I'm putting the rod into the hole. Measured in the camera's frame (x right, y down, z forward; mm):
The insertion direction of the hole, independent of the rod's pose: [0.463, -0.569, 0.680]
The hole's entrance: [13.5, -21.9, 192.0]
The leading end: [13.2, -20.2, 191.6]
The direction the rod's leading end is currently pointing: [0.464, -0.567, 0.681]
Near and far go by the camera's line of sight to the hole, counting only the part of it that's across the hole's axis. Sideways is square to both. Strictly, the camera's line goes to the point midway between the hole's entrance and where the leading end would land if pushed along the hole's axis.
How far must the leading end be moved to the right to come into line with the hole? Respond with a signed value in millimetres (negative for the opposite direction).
-1
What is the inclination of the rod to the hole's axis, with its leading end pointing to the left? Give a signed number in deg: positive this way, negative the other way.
-0.1
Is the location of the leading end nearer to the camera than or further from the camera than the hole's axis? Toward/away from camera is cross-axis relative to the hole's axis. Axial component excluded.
Further
